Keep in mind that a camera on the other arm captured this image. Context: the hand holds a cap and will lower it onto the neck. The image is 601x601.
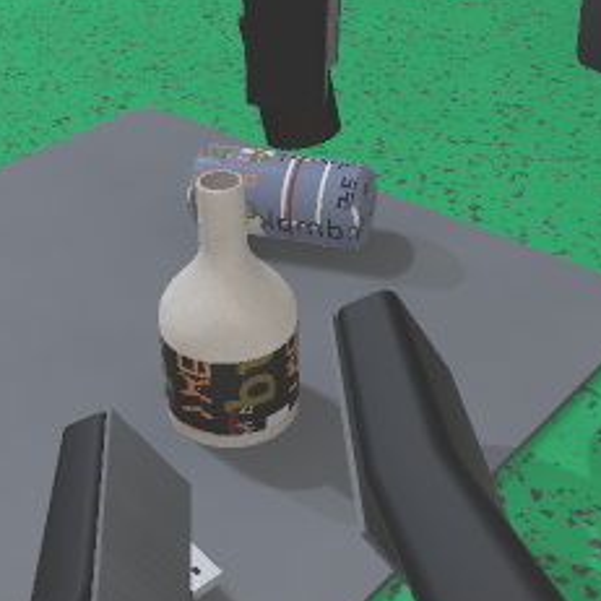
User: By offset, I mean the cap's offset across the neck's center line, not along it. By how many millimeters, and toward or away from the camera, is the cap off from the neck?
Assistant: 6.8 mm away from the camera.
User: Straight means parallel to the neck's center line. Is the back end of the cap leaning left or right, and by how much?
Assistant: Left, 10.5°
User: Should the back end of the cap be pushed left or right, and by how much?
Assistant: Right, 10.5°
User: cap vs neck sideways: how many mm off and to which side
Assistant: 20.9 mm, right
